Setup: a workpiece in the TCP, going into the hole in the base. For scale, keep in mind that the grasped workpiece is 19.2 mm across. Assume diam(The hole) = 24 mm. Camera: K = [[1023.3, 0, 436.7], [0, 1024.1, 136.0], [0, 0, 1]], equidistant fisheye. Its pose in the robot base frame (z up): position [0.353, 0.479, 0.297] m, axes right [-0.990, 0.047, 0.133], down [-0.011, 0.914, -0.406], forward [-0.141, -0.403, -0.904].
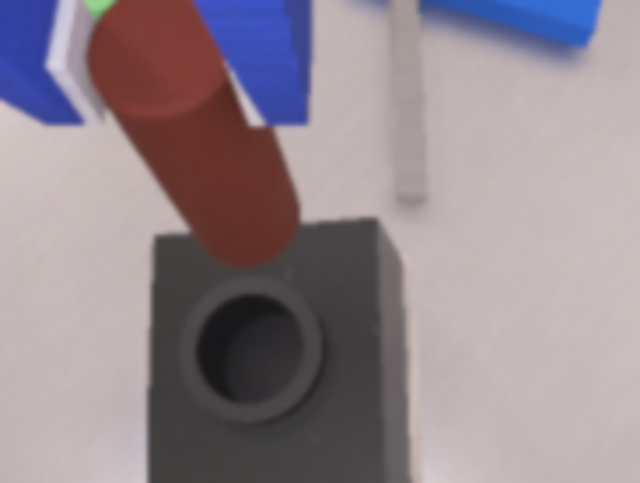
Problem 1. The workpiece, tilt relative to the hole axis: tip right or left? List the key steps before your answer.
Tip at (246, 216)
50 mm back along its center line: (181, 86)
If it were straight, that would be at (133, 91)
The difference has a component of 47.2 px right
At about 7.01 px/mm, that's 47.2 / 7.01 = 6.7 mm
Its back end leans asin(6.7 / 50) = 8° that way, so its tip points left
So: Left
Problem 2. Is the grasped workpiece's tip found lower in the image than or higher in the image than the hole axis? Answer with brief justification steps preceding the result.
Tip at (246, 216), hole at (249, 348)
Gap along the axis ≈ 41.8 mm
Pushed straight in, it lands at (307, 280)
Its miss has a component of 67.6 px toward the top of the picture
Scale that way ≈ 4.61 px/mm
Offset = 67.6 / 4.61 = 14.7 mm
So: Higher
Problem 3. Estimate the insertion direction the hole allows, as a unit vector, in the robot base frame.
[-0.27, 0.00, -0.96]
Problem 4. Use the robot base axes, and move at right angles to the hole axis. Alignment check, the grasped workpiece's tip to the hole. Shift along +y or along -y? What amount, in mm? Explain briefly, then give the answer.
Move right ≈ -12.1 mm, along [-0.96, 0.05, 0.27]
Move toward the bottom of the picture ≈ 14.7 mm, along [0.05, 1.00, -0.01]
y: -12.1 × 0.05 + 14.7 × 1.0 = 14.1 mm
So: 14.1 mm +y
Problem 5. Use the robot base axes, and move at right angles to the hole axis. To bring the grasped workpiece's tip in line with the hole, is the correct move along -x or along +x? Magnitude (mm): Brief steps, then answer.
Move right ≈ -12.1 mm, along [-0.96, 0.05, 0.27]
Move toward the bottom of the picture ≈ 14.7 mm, along [0.05, 1.00, -0.01]
x: -12.1 × -0.96 + 14.7 × 0.05 = 12.4 mm
So: 12.4 mm +x
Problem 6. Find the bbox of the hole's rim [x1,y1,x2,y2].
[196, 293, 303, 404]
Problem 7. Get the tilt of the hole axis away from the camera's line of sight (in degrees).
21
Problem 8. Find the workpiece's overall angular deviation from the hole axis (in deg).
8
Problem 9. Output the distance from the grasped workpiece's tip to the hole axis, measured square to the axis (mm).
19.0
